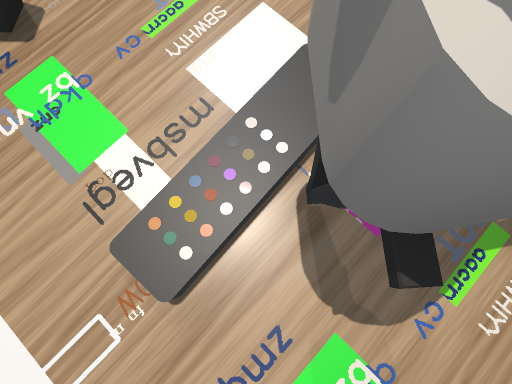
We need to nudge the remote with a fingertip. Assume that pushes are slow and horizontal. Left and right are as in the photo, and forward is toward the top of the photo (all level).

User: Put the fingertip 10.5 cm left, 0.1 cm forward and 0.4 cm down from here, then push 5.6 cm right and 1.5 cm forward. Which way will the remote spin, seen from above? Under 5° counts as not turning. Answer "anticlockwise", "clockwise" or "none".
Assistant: anticlockwise
